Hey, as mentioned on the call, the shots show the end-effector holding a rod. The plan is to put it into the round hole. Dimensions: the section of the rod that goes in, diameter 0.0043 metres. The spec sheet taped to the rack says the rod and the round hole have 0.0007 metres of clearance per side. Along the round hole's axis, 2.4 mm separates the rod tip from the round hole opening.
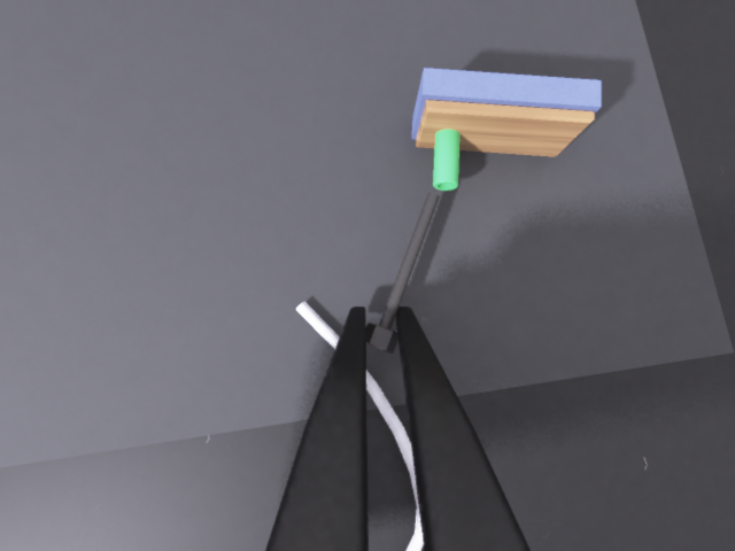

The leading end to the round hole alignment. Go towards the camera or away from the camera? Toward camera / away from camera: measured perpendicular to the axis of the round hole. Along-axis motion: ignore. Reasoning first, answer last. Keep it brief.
Leading end at (433, 195), round hole at (445, 186)
Gap along the axis ≈ 2.4 mm
Pushed straight in, it lands at (434, 188)
Its miss has a component of 2.7 px away from the camera
Scale that way ≈ 1.03 px/mm
Offset = 2.7 / 1.03 = 2.6 mm
Final answer: Towards

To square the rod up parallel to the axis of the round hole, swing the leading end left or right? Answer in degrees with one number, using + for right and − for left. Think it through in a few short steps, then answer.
Leading end at (433, 195)
50 mm back along its center line: (385, 325)
If it were straight, that would be at (427, 334)
The difference has a component of 42.2 px left
At about 2.94 px/mm, that's 42.2 / 2.94 = 14.4 mm
Its tail end leans asin(14.4 / 50) = 17° that way, so its leading end points right
Final answer: -17

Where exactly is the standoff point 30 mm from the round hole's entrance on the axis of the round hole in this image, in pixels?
(442, 269)

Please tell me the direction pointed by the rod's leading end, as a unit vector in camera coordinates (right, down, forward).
[0.36, -0.92, 0.16]
